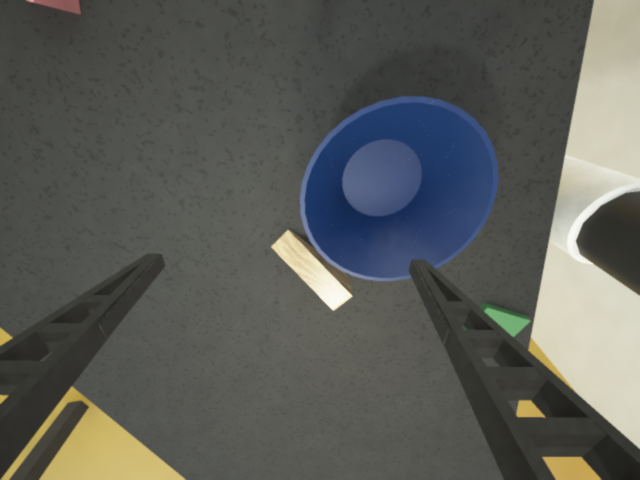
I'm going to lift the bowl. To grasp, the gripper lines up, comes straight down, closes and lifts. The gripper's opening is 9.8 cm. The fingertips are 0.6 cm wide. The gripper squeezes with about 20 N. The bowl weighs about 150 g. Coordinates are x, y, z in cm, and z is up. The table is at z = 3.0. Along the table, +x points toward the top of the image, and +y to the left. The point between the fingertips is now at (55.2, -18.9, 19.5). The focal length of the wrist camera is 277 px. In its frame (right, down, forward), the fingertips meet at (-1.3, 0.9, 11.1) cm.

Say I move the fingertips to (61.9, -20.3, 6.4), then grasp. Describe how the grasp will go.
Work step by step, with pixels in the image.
Open fingertips: (249, 68) and (391, 73)
Their height above the table: 3.4 cm
Way in: clear.
Between the pads: nothing. They close 1.0 cm to the side of it.
Answer: The fingers miss it, and close on air.

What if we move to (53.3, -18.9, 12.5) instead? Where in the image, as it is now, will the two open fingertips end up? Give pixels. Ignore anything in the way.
(223, 222) and (374, 226)

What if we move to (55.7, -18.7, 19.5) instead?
(155, 248) and (407, 253)

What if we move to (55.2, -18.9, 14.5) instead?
(208, 207) and (384, 212)

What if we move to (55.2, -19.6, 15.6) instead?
(213, 217) and (401, 221)

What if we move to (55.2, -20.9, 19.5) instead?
(216, 259) and (460, 264)

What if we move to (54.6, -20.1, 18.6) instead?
(207, 259) and (430, 264)

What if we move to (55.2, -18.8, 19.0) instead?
(168, 252) and (404, 258)
